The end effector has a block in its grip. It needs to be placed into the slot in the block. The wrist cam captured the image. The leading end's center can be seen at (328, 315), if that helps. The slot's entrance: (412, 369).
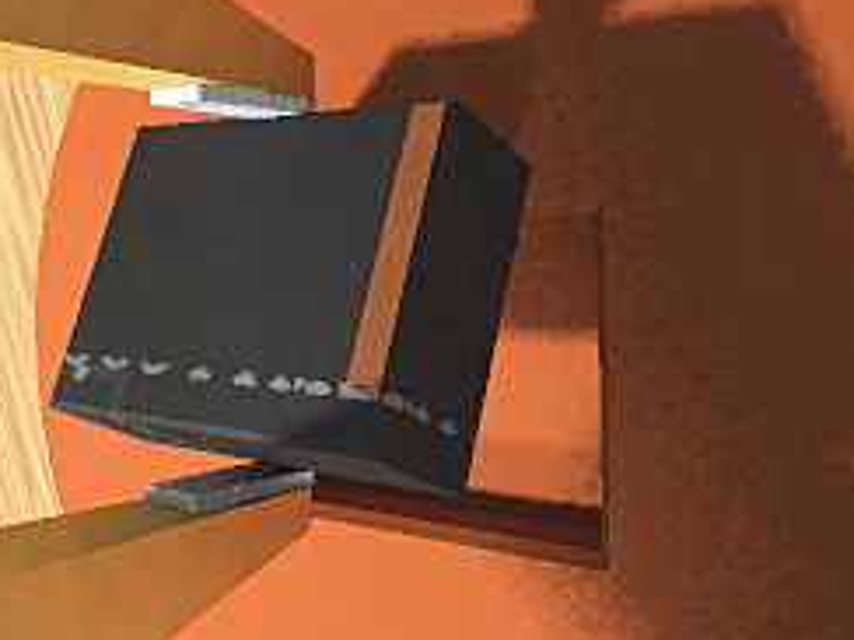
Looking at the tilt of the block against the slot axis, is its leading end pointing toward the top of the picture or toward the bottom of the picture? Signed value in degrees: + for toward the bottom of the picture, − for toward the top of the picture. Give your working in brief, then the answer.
Leading end at (328, 315)
20 mm back along its center line: (235, 264)
If it were straight, that would be at (228, 323)
The difference has a component of 57.6 px toward the top of the picture
At about 7.94 px/mm, that's 57.6 / 7.94 = 7.3 mm
Its rear end leans asin(7.3 / 20) = 21° that way, so its leading end points toward the bottom of the picture
=> 21
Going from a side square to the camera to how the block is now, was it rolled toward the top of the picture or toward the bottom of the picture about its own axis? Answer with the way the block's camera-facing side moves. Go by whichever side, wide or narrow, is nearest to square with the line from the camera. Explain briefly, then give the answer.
Across its leading end, its midline runs from (291, 461) to (362, 181)
Square to the camera, that would run from (257, 446) to (398, 187)
So it's rolled about 19° toward the top of the picture
=> Up
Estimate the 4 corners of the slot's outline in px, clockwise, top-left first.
(267, 221), (590, 212), (595, 555), (268, 497)
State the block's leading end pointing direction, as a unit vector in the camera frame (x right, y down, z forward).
[0.59, 0.39, 0.70]
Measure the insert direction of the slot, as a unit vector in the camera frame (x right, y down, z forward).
[0.64, 0.03, 0.77]
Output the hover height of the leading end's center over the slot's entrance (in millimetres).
19.9 mm
